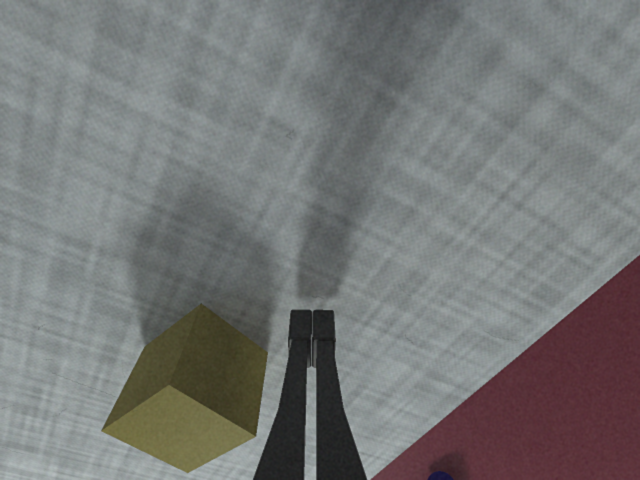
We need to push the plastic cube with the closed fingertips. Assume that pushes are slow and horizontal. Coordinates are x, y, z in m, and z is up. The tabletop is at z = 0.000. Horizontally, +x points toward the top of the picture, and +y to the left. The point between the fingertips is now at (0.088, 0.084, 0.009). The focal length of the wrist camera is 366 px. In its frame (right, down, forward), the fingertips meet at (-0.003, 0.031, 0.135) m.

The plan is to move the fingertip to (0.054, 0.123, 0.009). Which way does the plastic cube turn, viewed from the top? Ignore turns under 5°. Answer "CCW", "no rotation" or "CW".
CW
